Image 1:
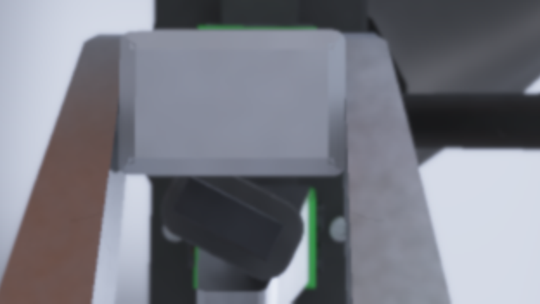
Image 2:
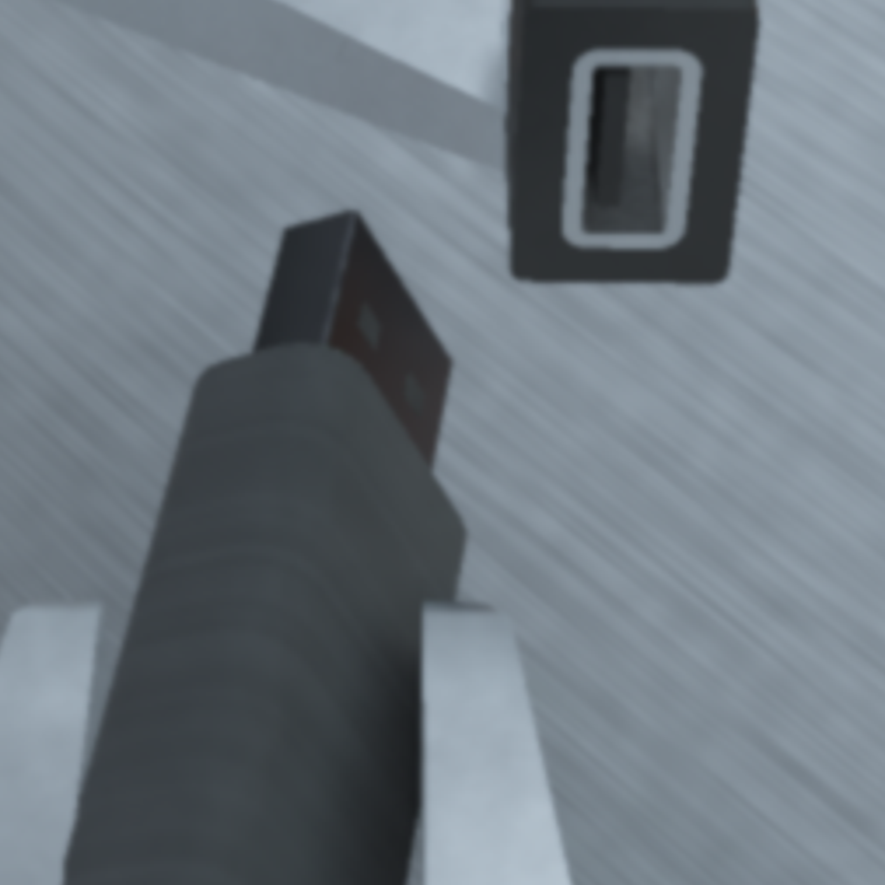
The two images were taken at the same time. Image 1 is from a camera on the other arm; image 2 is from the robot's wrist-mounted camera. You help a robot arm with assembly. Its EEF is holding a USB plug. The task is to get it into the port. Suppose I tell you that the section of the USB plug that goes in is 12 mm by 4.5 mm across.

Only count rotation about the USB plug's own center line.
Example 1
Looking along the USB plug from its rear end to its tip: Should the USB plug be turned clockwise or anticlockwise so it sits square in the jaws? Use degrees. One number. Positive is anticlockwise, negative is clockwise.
-26.7
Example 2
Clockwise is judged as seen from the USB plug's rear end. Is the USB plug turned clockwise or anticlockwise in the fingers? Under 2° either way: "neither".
anticlockwise
